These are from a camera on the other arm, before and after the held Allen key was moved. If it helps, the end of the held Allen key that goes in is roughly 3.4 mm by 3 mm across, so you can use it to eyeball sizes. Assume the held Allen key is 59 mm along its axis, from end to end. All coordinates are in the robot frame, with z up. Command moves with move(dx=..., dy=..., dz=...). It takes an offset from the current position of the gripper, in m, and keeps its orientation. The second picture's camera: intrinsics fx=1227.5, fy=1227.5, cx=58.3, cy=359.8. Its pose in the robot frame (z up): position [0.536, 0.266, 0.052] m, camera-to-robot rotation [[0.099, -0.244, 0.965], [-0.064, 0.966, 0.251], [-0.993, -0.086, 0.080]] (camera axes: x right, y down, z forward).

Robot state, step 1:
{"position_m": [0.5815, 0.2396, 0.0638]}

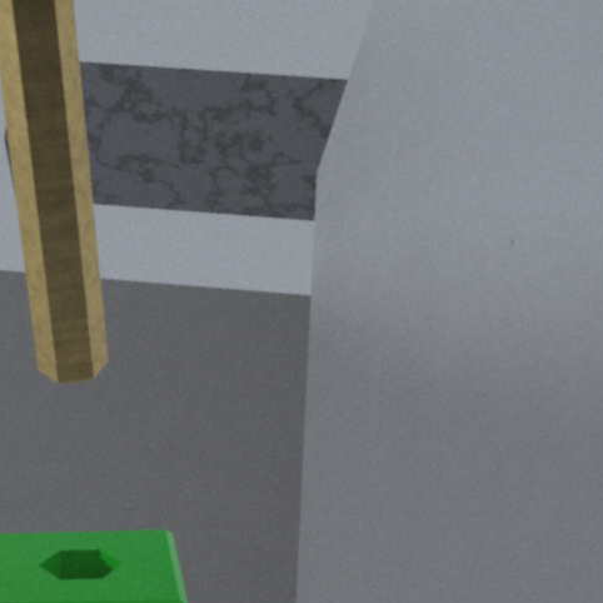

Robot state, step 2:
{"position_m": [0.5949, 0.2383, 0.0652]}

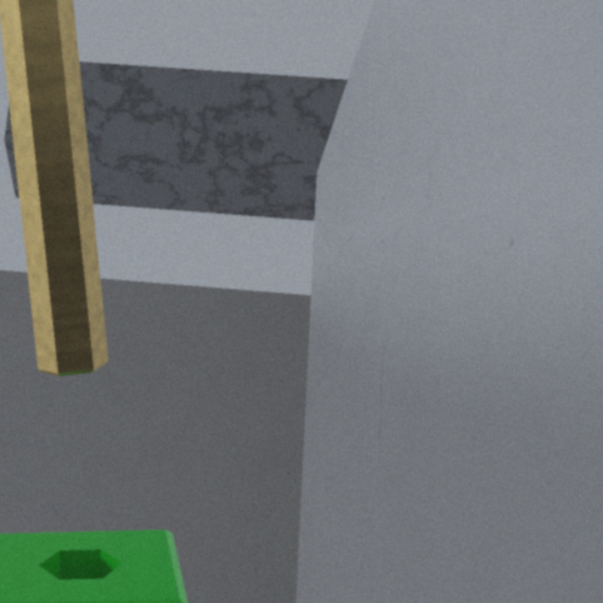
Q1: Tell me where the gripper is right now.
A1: [0.5949, 0.2383, 0.0652]
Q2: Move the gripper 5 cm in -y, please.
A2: move(dx=0.0000, dy=-0.0500, dz=0.0000)
